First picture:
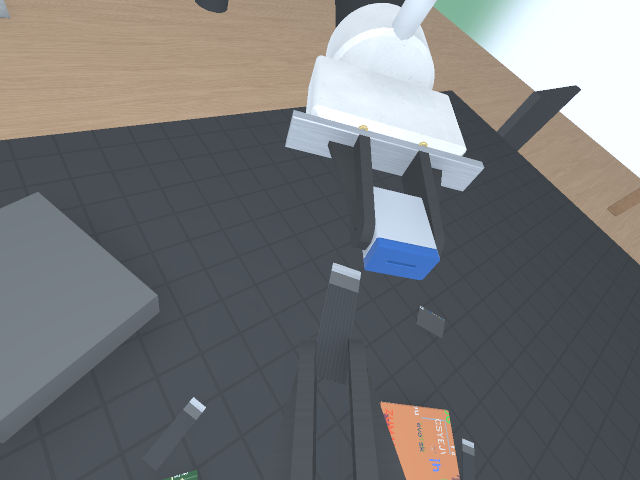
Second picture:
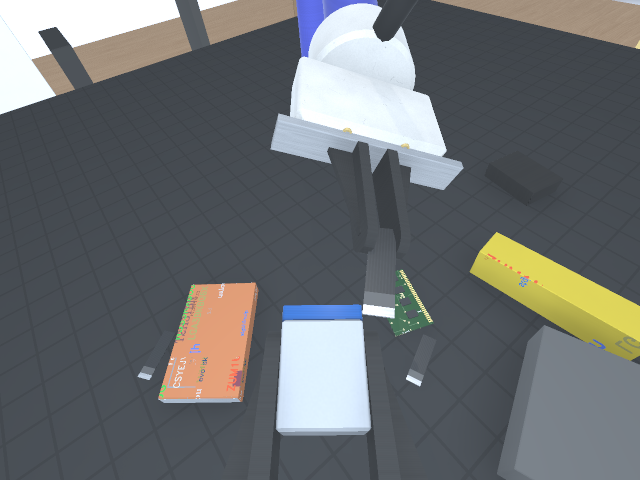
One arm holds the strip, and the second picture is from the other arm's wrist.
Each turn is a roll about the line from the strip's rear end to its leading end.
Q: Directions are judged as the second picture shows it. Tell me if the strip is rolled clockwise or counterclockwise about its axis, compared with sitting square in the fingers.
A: counterclockwise
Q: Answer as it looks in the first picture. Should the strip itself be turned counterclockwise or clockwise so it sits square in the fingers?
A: counterclockwise
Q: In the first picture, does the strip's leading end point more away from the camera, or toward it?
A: away
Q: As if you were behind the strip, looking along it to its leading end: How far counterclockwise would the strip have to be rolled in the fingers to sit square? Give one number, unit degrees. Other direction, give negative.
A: 19
